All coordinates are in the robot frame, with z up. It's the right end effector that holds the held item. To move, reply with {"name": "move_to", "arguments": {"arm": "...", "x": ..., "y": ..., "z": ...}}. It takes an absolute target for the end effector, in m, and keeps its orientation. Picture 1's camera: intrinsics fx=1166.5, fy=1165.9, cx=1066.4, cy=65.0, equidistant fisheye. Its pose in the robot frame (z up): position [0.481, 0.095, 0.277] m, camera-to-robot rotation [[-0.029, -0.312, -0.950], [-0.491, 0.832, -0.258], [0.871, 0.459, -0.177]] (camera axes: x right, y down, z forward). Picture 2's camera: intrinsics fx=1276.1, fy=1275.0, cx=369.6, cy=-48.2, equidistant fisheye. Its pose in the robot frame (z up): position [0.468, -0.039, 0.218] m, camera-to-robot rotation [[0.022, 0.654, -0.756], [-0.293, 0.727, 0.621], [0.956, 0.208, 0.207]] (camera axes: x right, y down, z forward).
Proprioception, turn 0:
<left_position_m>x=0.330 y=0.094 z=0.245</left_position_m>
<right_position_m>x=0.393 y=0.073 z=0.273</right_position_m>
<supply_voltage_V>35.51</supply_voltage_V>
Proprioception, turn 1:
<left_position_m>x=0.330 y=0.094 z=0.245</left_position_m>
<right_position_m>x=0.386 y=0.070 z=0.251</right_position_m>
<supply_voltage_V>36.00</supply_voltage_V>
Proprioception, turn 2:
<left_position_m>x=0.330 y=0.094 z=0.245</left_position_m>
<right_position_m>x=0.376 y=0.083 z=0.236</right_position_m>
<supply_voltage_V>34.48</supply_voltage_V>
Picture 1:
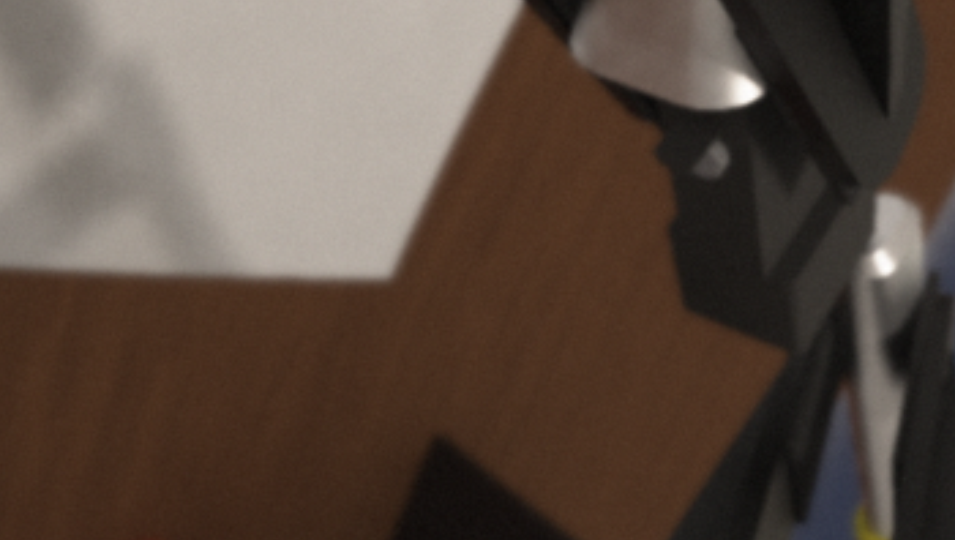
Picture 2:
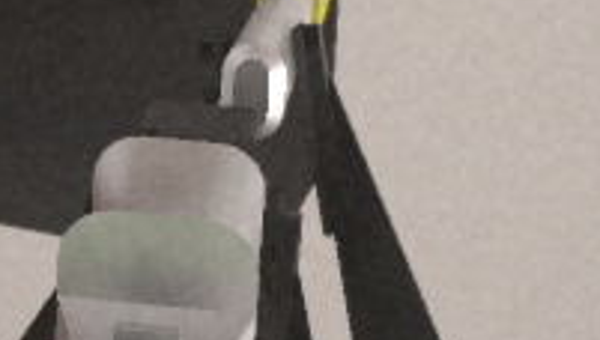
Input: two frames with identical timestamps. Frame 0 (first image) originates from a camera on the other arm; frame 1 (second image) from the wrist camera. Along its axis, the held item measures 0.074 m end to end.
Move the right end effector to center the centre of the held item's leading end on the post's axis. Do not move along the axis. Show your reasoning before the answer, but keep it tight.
Now at x=0.376 y=0.083 z=0.236
Move by x=-0.006 y=-0.011 z=0.004
x: 0.376 - 0.006 = 0.370
y: 0.083 - 0.011 = 0.072
z: 0.236 + 0.004 = 0.240
Answer: {"name": "move_to", "arguments": {"arm": "right", "x": 0.370, "y": 0.072, "z": 0.240}}

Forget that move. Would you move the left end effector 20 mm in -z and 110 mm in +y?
{"name": "move_to", "arguments": {"arm": "left", "x": 0.330, "y": 0.204, "z": 0.225}}

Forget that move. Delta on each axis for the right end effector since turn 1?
x=-0.010 y=0.013 z=-0.015

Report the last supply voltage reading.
34.48 V
